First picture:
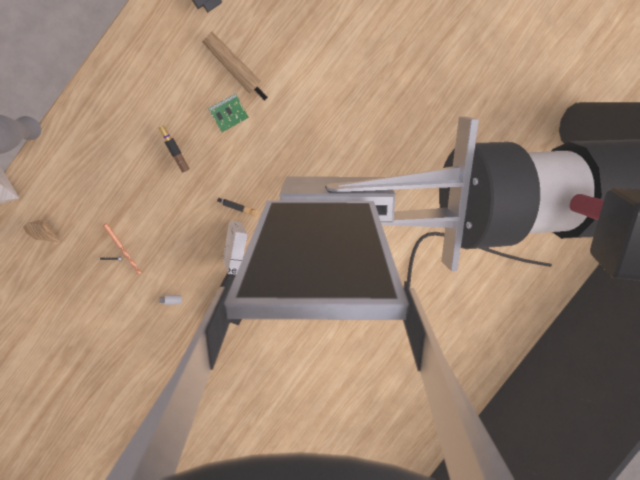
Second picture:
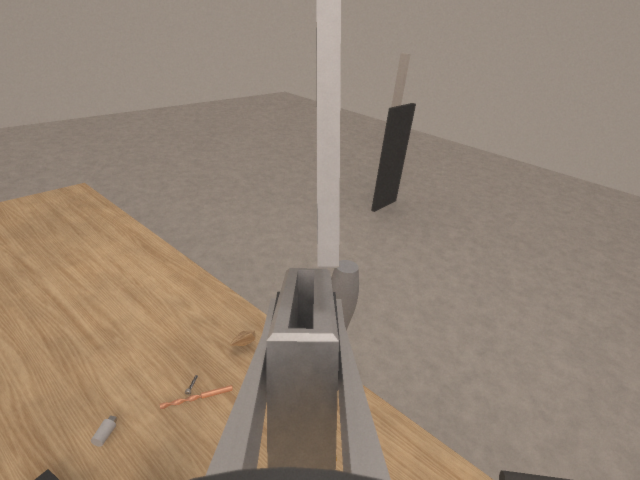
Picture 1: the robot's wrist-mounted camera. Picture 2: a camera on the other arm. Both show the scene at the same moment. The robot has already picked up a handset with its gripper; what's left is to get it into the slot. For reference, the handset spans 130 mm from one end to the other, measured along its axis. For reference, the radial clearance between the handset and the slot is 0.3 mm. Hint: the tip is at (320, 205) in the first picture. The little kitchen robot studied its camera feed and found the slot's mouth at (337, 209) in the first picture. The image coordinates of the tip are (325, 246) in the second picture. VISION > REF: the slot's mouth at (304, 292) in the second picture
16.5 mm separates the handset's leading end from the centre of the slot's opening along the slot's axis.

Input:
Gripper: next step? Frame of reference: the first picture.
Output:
Move the handset 11.7 mm right and 8.7 mm away from the camera. Then guide it straight in.
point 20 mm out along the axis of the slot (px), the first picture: (337, 219)
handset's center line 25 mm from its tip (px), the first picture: (319, 218)
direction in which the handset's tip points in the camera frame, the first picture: [0.01, -0.40, 0.92]
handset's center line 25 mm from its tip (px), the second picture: (325, 186)
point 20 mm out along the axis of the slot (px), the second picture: (304, 243)
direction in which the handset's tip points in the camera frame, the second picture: [0.00, 0.98, 0.19]
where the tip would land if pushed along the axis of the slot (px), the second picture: (325, 284)
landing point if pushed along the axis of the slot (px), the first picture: (320, 198)
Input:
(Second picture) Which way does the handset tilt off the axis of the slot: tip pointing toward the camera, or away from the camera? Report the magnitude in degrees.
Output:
0°
